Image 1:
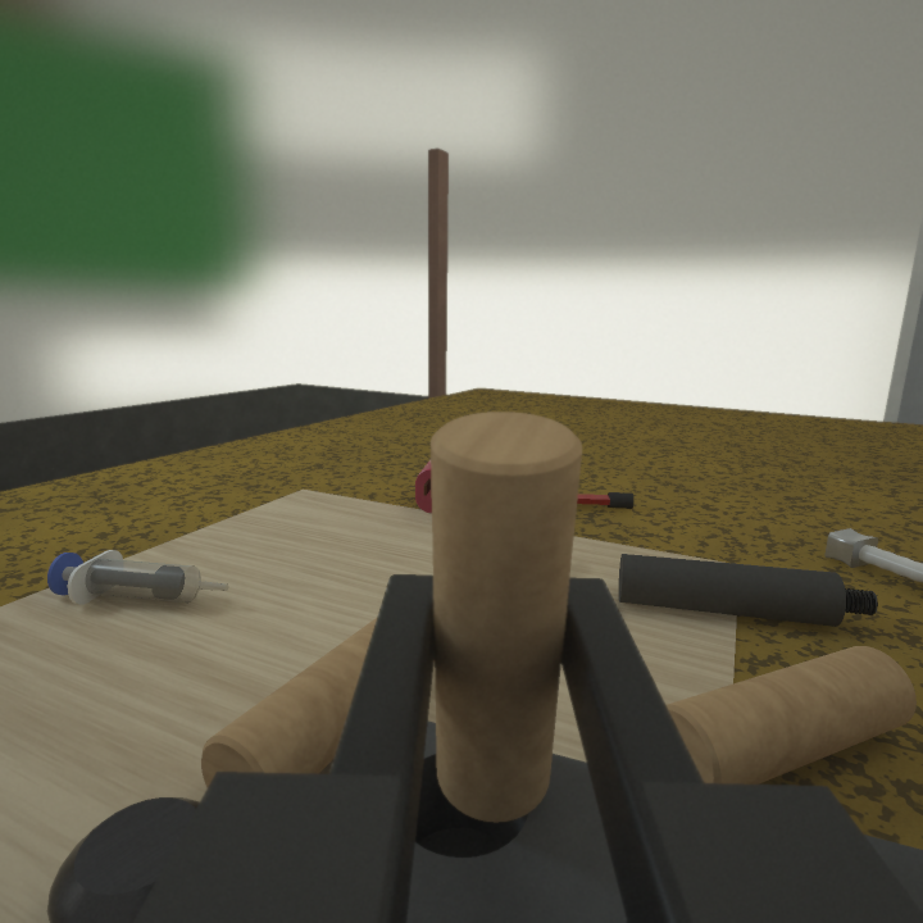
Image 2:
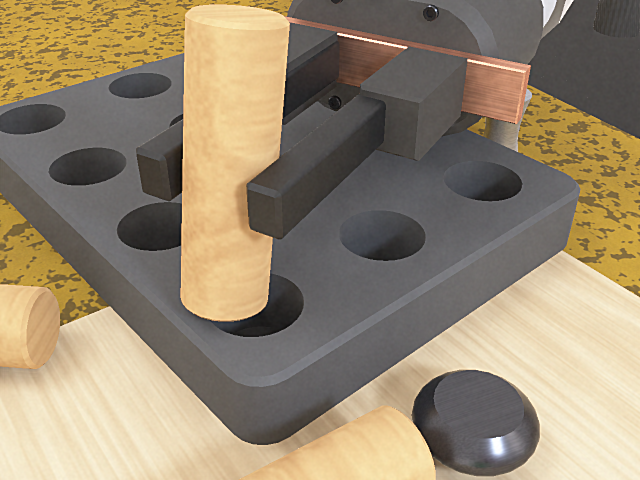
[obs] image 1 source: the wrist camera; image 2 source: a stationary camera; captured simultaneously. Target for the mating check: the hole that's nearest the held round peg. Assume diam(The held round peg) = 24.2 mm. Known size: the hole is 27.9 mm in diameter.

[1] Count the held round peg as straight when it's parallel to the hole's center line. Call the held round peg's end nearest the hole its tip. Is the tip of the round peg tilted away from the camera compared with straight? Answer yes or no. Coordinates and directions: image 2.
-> no
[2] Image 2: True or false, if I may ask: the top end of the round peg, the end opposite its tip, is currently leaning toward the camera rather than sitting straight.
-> False
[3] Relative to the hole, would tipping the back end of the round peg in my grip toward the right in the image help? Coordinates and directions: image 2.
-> No
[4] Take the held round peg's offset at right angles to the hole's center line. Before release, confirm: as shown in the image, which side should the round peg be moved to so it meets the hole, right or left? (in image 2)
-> Right
